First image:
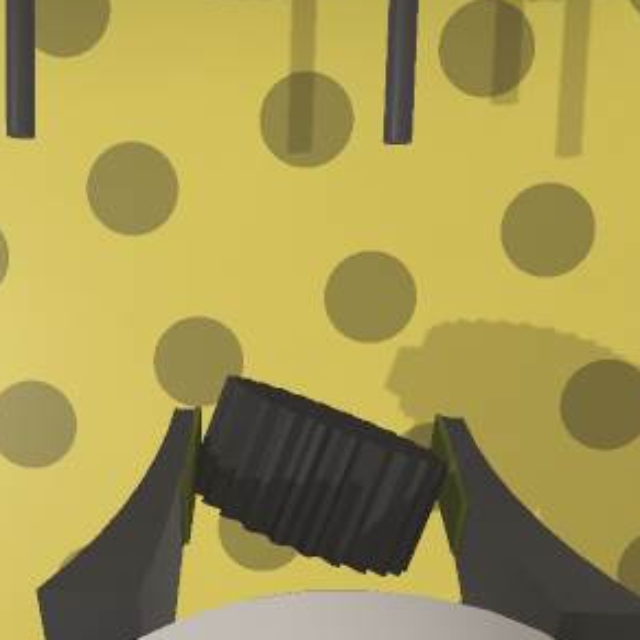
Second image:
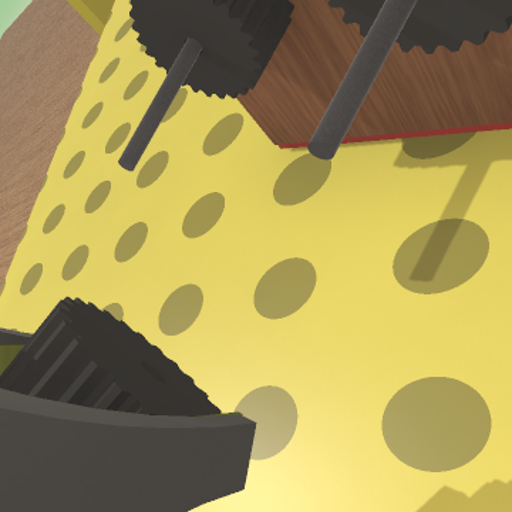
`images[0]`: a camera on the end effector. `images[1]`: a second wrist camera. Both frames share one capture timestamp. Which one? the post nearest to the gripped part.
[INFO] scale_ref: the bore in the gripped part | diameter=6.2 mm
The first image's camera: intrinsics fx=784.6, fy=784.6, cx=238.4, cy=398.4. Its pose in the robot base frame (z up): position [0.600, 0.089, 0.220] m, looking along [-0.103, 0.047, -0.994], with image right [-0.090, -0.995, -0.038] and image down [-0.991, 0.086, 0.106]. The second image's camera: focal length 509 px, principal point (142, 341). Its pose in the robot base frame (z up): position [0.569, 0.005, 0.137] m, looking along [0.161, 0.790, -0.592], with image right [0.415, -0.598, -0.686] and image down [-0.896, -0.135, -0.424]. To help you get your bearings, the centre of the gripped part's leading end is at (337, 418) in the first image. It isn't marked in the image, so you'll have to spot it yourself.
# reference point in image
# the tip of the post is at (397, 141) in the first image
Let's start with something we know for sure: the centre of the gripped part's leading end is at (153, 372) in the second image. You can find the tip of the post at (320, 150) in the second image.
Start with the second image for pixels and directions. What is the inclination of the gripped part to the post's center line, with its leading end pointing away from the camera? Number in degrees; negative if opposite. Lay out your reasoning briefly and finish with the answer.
If it were straight, the gripped part would be seen about 88° from end-on
It's seen about 103° from end-on
Its tail end leans 103 - 88 = 15° farther from the camera, so its leading end points closer to the camera
Final answer: -15
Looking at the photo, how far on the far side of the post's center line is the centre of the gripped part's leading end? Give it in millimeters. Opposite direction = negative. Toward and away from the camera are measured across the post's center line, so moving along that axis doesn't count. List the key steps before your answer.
The second image: leading end at (153, 372), post at (320, 150)
The first image: leading end at (337, 418), post at (397, 141)
Let g be the gap along the axis, d the offset away from the second image's camera, and s the offset to the right in the second image
s ≈ -7.7 mm
In the second image it looks 45.6 mm out along the axis: 0.86 g + 0.5 d + 0.02 s = 45.6
In the first image it looks -8.6 mm across the axis (right is positive): -0.84 d + 0.54 s = -8.6
Solving: g = 50.1 mm, d = 5.3 mm
Final answer: 5.3
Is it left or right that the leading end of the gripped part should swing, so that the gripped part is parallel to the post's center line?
Left
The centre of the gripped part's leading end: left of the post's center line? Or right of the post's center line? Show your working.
Leading end at (153, 372), post at (320, 150)
Gap along the axis ≈ 49.8 mm
Pushed straight on, it lands at (276, 146)
Its miss has a component of 41.0 px left
Scale that way ≈ 5.34 px/mm
Offset = 41.0 / 5.34 = 7.7 mm
Final answer: Left
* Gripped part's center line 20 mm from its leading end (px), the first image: (297, 517)
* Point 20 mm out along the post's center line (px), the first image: (392, 255)
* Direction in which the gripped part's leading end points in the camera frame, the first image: [0.36, -0.93, -0.11]
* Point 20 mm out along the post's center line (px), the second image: (270, 245)
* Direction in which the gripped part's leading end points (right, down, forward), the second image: [0.64, -0.74, -0.20]
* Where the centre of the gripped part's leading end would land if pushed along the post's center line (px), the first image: (347, 138)
